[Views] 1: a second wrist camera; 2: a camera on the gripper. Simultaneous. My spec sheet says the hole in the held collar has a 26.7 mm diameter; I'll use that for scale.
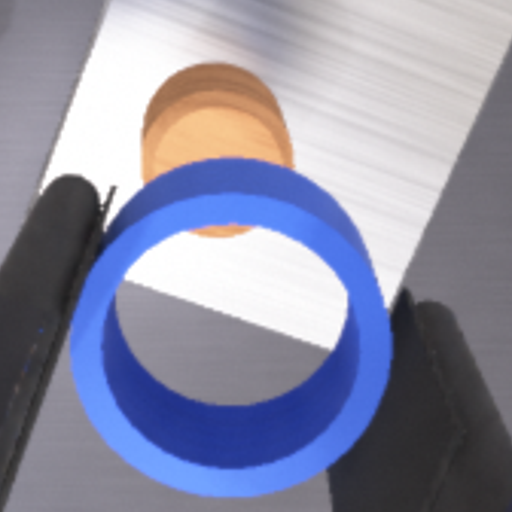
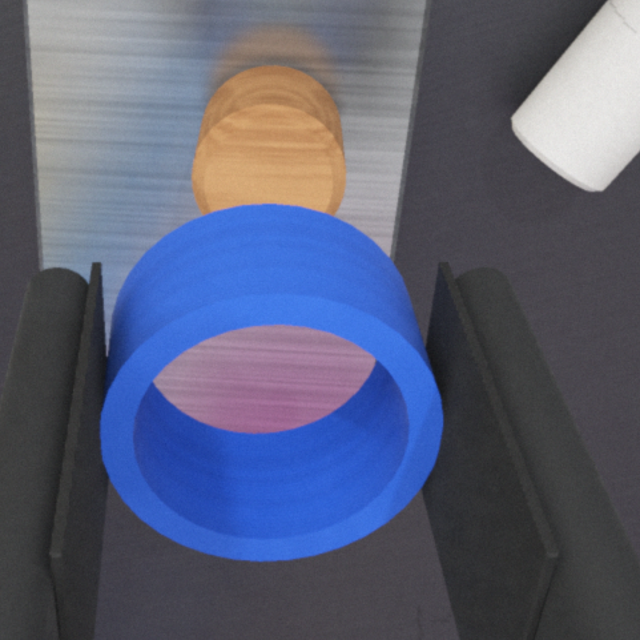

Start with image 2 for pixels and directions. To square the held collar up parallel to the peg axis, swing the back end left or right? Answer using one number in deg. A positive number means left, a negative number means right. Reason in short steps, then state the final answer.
Leading end at (261, 338)
10 mm back along its center line: (266, 393)
If it were straight, that would be at (258, 388)
The difference has a component of 7.8 px right
At about 9.8 px/mm, that's 7.8 / 9.8 = 0.8 mm
Its back end leans asin(0.8 / 10) = 5° that way, so its leading end points left
=> 5
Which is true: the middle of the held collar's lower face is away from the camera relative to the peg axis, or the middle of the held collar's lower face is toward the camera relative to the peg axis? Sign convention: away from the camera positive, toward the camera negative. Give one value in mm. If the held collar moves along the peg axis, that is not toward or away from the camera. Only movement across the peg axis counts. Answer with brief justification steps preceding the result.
Image 2: leading end at (261, 338), peg at (268, 185)
Image 1: leading end at (231, 297), peg at (218, 170)
Let g be the gap along the axis, d the offset away from image 2's camera, and s the offset to the right in image 2
s ≈ 0.0 mm
In image 2 it looks 16.5 mm out along the axis: 0.38 g + 0.92 d = 16.5
In image 1 it looks 14.6 mm out along the axis: 0.3 g - 0.84 d - 0.45 s = 14.6
Solving: g = 45.9 mm, d = -1.0 mm
=> -1.0
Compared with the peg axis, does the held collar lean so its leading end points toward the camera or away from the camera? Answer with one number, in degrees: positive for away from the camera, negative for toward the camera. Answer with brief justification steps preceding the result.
If it were straight, the held collar would be seen about 31° from end-on
It's seen about 34° from end-on
Its back end leans 34 - 31 = 3° away from the camera, so its leading end points toward the camera
=> -3
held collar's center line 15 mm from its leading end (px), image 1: (230, 341)
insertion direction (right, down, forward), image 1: [-0.05, -0.33, 0.94]
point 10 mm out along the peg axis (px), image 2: (266, 213)
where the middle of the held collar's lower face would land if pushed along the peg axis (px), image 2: (269, 177)
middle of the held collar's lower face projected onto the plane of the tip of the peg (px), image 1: (214, 177)
